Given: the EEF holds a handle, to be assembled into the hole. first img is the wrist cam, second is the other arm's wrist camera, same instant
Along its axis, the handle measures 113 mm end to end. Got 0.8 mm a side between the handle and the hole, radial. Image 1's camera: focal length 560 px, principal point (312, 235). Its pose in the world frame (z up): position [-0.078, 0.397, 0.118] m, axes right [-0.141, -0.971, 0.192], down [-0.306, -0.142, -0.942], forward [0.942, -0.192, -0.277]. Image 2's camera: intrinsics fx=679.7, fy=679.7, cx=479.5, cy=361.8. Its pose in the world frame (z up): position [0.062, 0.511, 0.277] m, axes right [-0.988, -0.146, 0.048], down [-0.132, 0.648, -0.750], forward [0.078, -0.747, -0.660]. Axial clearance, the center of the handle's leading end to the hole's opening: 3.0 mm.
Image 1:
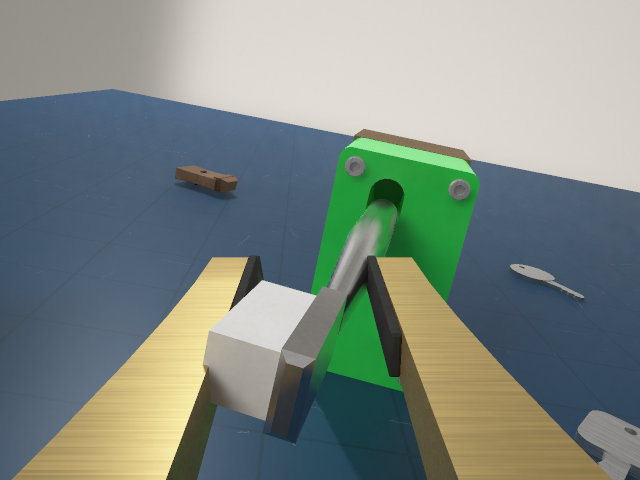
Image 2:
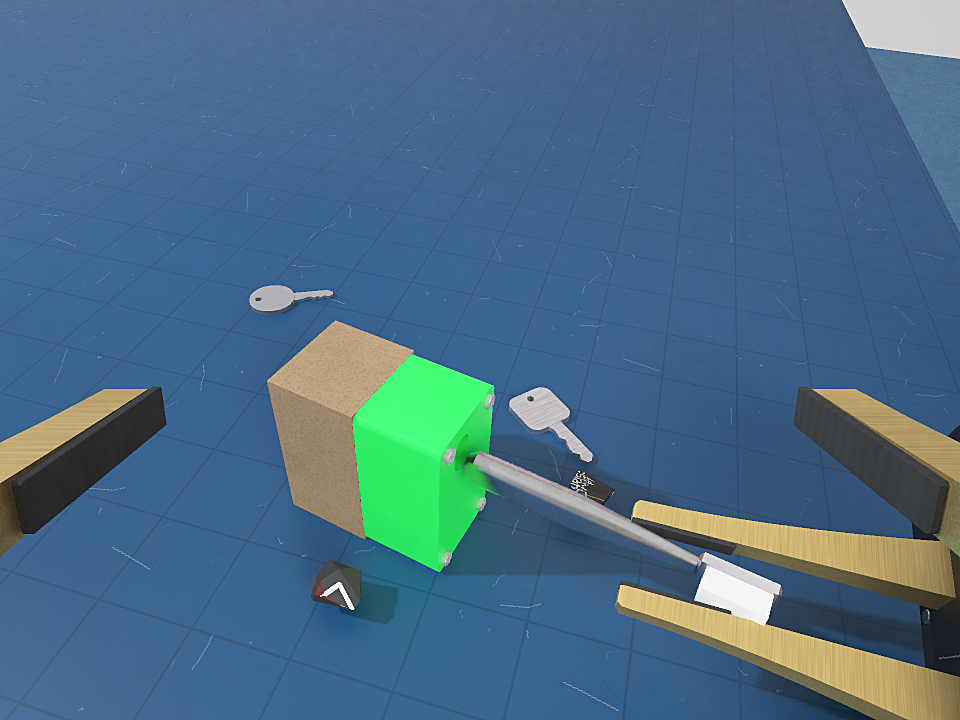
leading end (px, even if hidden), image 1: (380, 221)
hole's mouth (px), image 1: (384, 205)
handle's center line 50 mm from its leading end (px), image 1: (359, 261)
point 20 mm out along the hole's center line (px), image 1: (380, 219)
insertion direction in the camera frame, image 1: [0.18, -0.24, 0.95]
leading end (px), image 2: (468, 463)
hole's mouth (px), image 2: (461, 452)
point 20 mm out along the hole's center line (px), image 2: (509, 473)
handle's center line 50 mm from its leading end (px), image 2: (591, 518)
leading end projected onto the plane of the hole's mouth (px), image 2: (461, 460)
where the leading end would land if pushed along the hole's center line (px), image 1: (381, 218)
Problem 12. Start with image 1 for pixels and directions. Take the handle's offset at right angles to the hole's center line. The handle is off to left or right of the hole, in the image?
Left
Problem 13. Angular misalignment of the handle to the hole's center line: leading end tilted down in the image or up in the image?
down
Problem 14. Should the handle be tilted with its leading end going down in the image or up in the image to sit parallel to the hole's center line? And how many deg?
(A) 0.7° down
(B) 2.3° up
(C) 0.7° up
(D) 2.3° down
B
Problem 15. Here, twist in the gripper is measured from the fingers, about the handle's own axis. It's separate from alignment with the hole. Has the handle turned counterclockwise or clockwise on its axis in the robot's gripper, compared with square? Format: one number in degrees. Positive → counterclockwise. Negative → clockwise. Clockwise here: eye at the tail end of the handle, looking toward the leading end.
-12.7
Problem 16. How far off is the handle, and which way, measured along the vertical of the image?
4.4 mm toward the bottom
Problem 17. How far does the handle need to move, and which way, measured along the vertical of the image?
4.4 mm toward the top
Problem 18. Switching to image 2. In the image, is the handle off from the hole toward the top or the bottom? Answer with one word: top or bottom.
bottom
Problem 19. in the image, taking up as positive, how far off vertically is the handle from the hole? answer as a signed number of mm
-2.7 mm
